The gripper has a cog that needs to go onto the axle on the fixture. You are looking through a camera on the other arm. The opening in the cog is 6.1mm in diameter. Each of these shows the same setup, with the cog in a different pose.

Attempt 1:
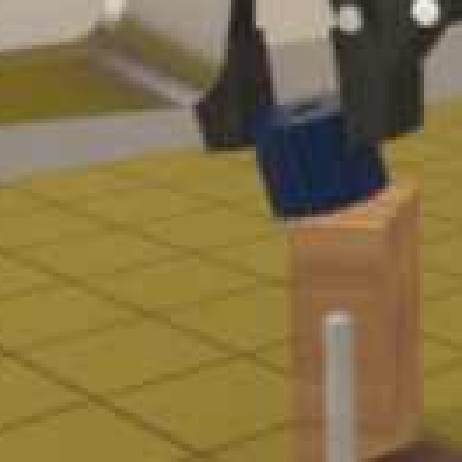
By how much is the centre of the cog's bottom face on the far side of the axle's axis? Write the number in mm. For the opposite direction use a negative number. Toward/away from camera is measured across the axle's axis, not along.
-0.8

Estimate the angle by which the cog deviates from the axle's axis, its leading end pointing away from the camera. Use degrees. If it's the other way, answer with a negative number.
2

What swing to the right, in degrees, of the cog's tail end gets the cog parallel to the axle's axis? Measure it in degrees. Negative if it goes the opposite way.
14

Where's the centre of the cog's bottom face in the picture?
(331, 197)

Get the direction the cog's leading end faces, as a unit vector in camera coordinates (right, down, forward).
[0.25, 0.93, 0.27]

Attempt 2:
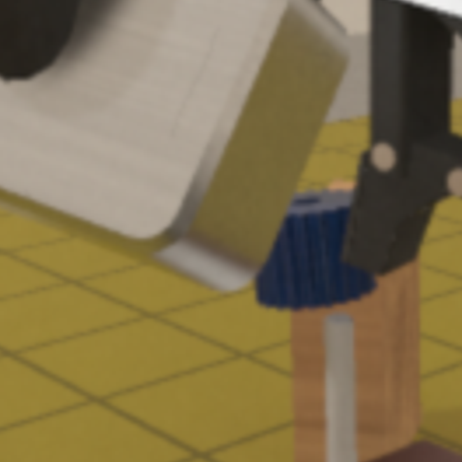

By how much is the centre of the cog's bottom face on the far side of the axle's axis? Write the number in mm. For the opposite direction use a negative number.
-4.7

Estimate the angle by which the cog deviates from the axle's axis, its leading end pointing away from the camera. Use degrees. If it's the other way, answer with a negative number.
-3

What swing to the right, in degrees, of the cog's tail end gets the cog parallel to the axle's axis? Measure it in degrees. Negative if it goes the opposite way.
5

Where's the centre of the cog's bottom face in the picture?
(317, 293)

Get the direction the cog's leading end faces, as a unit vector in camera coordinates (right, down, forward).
[0.10, 0.98, 0.18]

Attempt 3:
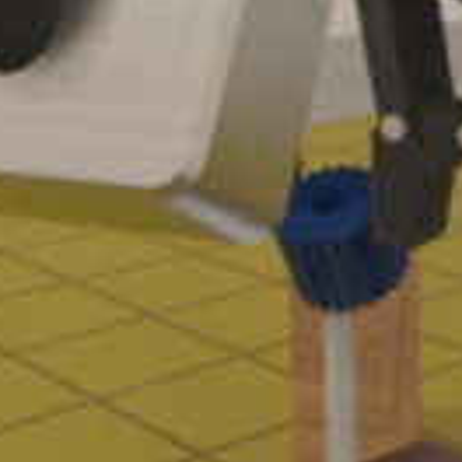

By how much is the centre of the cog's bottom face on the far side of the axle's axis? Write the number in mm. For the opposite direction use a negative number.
2.2

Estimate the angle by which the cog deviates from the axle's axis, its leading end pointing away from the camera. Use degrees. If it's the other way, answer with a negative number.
26

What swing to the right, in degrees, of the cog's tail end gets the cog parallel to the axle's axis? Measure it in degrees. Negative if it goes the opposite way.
14

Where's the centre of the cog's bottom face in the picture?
(353, 271)

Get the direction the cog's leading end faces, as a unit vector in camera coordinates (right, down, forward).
[0.23, 0.74, 0.63]

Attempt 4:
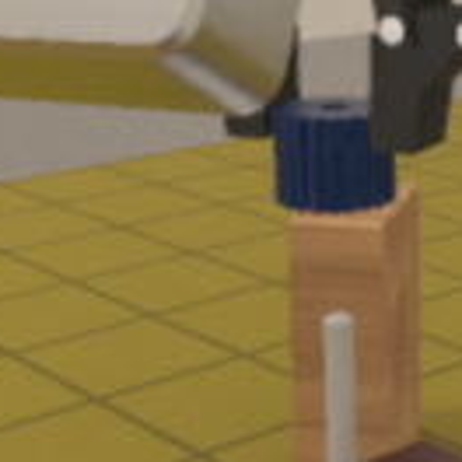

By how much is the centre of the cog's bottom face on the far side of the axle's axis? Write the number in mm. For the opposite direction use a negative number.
0.0

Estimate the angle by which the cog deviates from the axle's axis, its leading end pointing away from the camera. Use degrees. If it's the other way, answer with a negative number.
0

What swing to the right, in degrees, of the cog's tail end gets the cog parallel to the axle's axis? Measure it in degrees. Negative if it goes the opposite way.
0

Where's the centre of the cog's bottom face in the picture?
(336, 199)

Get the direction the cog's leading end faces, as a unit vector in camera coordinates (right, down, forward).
[0.01, 0.97, 0.24]

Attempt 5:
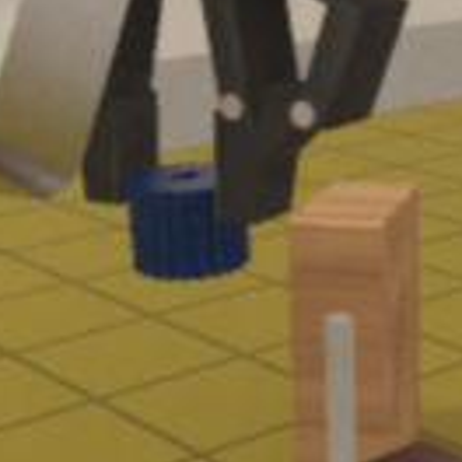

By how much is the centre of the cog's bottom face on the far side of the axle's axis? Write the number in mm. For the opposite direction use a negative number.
11.8

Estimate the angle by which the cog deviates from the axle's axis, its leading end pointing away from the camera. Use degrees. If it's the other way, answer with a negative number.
2

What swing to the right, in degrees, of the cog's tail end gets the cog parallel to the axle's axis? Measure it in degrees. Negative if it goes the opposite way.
2

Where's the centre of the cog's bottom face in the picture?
(192, 262)

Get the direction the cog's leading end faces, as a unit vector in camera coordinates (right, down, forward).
[0.04, 0.96, 0.27]

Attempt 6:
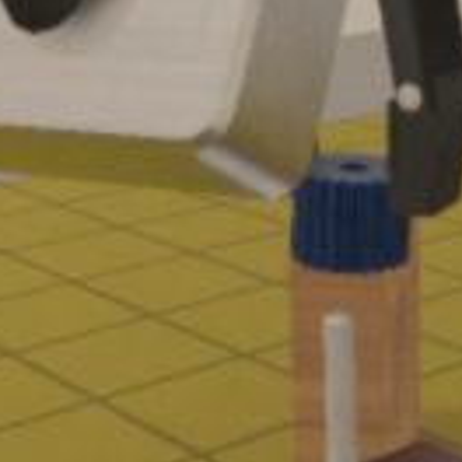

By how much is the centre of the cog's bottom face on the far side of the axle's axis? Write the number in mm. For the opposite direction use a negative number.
3.6

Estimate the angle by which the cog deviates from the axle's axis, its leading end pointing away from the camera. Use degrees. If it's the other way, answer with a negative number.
2

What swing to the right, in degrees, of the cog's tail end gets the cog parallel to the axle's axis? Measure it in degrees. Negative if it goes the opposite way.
-3

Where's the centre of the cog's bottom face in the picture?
(350, 255)

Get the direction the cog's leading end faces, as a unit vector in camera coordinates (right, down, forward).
[-0.04, 0.96, 0.26]

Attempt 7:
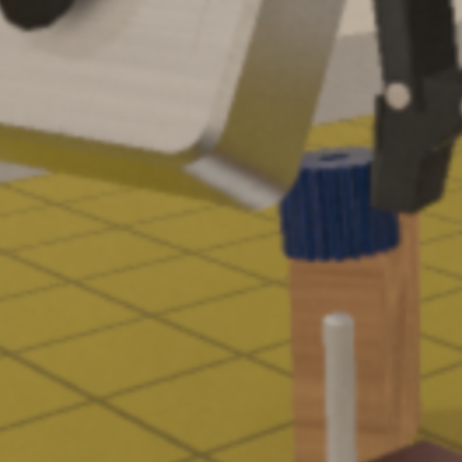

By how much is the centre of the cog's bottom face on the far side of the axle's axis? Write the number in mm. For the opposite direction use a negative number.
3.2

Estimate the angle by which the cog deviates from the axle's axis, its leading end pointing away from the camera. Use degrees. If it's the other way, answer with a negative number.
-3

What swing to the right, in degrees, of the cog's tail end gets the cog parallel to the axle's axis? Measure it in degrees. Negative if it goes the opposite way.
4

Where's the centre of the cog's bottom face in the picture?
(342, 247)

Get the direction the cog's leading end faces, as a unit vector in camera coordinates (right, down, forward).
[0.08, 0.98, 0.19]

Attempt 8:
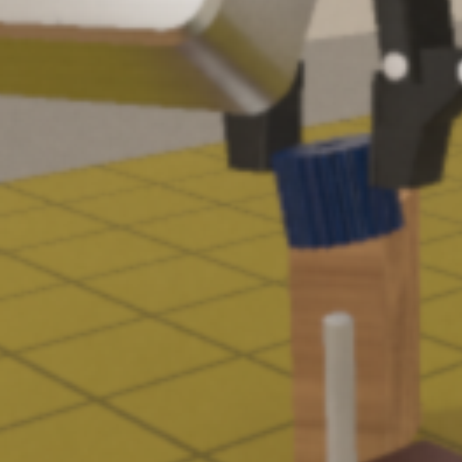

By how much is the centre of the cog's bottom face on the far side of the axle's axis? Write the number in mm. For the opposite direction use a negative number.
2.7

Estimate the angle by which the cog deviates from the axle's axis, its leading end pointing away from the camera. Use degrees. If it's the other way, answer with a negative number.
-5

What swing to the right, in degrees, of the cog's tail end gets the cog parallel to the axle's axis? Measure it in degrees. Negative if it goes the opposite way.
9

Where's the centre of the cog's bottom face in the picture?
(346, 235)

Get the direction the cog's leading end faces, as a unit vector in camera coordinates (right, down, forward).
[0.17, 0.97, 0.15]
